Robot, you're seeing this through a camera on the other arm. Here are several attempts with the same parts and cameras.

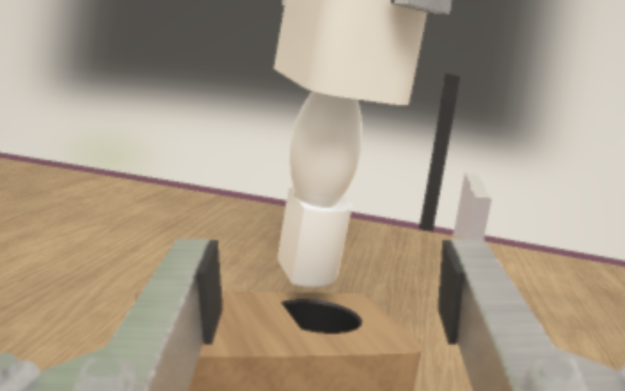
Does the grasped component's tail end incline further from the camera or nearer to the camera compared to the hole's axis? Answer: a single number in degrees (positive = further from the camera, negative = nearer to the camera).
-5

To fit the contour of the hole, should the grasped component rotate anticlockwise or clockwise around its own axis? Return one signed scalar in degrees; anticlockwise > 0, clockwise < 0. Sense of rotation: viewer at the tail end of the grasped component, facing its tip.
1

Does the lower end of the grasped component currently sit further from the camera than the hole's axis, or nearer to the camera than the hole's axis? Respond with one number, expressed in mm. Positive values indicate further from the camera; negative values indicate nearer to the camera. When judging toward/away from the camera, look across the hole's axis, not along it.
19.2

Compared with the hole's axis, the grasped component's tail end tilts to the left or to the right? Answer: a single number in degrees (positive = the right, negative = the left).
2

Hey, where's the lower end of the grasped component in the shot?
(302, 272)

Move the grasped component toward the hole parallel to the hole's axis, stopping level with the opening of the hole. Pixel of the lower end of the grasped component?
(299, 293)

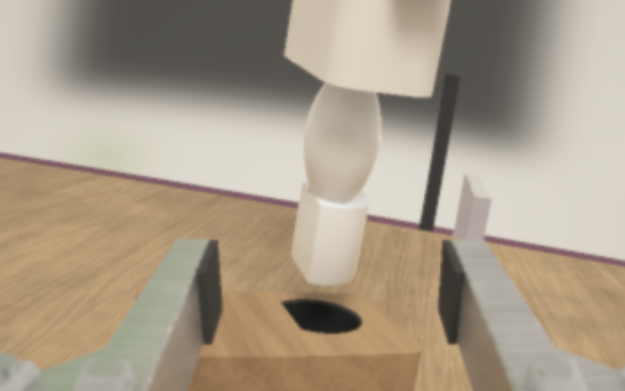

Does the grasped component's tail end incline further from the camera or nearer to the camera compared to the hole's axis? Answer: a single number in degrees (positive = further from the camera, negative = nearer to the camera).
-8

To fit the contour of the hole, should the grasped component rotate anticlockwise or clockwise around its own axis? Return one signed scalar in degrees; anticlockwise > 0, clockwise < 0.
0

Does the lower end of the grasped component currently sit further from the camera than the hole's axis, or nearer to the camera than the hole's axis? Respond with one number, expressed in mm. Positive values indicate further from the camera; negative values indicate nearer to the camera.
9.3

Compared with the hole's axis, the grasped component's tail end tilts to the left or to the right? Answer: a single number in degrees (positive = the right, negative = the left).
1

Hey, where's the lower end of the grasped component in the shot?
(318, 269)

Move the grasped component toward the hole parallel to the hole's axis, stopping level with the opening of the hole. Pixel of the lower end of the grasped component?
(313, 305)

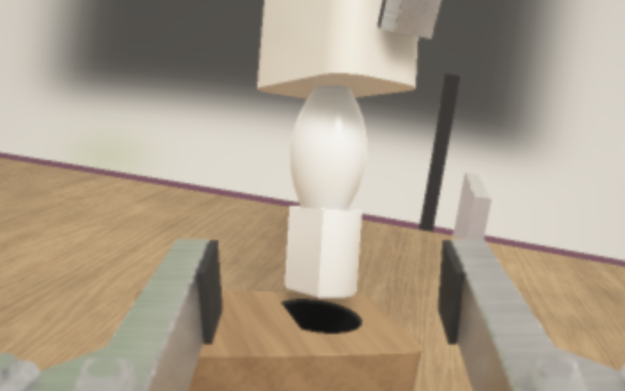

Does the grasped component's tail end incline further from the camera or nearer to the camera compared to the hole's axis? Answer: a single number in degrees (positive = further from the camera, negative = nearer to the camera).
11

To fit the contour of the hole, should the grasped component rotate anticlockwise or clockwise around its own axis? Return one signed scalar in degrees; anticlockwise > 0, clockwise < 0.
-13

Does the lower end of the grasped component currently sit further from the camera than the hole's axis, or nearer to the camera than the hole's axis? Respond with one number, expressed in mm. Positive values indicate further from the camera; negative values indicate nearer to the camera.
2.2

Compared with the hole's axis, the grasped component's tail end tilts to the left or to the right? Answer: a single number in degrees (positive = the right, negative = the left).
-5

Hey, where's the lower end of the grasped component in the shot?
(318, 291)

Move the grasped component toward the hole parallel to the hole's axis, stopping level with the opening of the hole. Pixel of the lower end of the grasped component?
(315, 312)

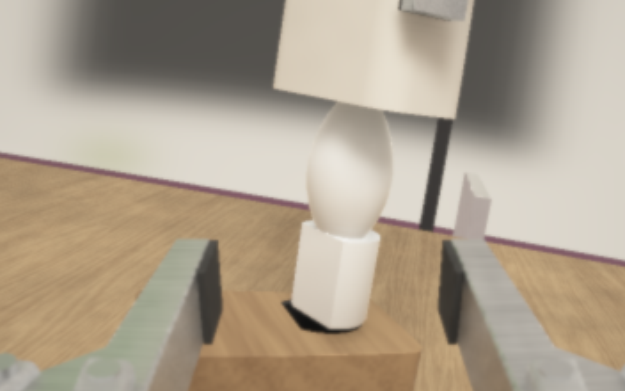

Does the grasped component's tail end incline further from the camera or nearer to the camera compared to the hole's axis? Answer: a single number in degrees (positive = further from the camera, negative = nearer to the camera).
0

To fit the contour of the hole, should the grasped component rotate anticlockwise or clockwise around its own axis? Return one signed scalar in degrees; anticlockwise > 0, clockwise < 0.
-18

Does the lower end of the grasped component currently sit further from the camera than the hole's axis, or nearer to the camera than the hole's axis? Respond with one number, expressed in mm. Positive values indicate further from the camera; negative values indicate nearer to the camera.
-8.3

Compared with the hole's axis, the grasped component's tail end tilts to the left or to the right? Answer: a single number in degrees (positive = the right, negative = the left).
0

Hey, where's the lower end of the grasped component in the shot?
(327, 314)

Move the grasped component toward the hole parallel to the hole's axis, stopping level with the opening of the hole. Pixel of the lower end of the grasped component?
(325, 325)

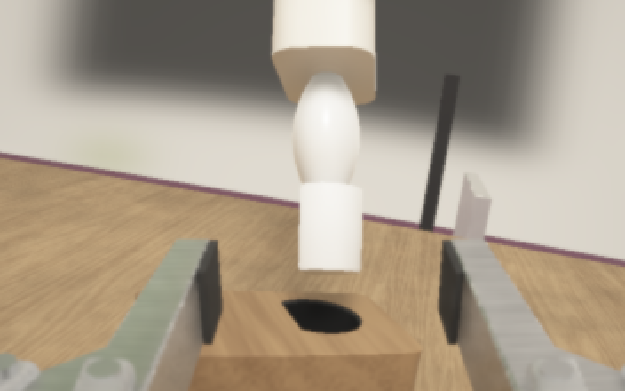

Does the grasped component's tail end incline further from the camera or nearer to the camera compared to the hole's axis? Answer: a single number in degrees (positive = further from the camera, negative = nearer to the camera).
22

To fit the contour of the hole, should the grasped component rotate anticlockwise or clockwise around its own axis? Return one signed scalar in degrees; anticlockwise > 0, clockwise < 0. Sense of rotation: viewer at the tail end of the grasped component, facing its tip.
26

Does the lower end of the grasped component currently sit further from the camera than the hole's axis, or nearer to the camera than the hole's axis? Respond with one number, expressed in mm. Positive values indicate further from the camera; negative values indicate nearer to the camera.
3.0

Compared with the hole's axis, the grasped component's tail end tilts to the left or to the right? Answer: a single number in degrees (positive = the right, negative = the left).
-8

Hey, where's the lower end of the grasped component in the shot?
(323, 272)

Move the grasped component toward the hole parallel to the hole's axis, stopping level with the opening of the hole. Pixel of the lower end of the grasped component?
(317, 312)

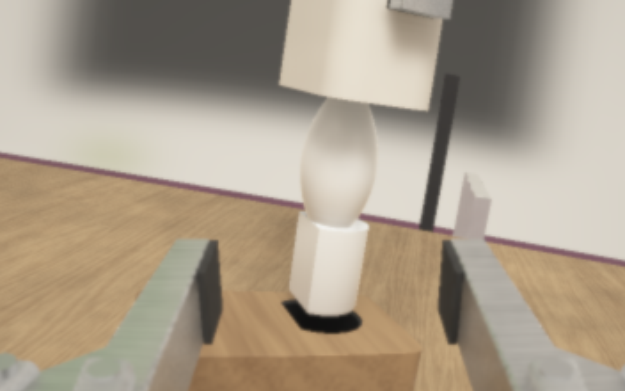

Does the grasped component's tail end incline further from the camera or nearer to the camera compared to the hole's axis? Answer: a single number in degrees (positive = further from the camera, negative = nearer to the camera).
0

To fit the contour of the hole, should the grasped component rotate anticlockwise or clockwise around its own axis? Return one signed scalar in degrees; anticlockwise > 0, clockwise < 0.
0

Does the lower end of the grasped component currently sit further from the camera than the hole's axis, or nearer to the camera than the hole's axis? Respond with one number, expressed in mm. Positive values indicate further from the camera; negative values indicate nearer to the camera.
-0.2

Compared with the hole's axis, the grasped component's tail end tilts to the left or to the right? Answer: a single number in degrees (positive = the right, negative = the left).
0

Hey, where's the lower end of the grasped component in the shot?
(317, 301)

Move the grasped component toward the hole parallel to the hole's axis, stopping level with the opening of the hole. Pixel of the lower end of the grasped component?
(315, 315)

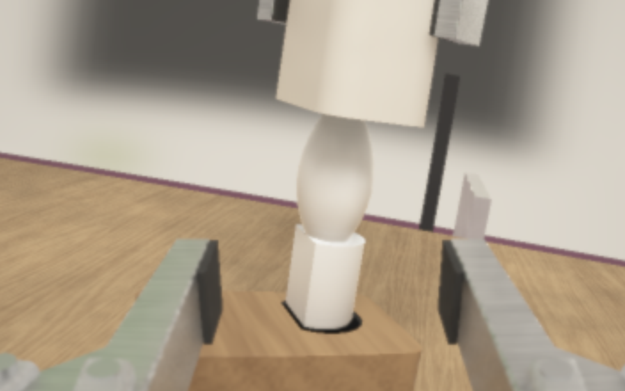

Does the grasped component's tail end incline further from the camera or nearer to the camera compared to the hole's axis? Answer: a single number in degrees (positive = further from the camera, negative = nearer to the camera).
0

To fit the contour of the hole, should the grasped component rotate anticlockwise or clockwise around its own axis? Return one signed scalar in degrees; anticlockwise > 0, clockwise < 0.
0

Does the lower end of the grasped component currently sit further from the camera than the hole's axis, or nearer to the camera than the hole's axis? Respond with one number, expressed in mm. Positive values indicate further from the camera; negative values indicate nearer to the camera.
-0.2

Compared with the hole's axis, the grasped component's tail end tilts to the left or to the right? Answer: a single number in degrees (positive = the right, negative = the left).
0

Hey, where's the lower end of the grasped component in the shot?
(314, 314)

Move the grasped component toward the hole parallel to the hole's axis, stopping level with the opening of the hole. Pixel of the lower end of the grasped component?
(314, 315)

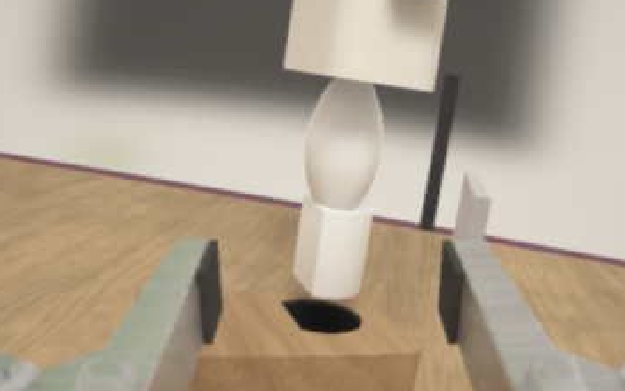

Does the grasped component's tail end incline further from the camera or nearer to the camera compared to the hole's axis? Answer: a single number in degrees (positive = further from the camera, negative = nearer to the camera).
0

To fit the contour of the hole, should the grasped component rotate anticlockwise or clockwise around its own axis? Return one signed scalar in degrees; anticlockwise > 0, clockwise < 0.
0

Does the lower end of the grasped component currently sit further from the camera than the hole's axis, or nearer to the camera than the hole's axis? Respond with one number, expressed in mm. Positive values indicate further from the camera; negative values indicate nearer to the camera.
0.0

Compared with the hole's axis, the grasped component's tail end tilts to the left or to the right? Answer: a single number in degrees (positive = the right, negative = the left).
0

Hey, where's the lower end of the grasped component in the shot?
(322, 286)

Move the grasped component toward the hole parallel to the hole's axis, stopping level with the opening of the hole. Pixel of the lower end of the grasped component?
(317, 315)
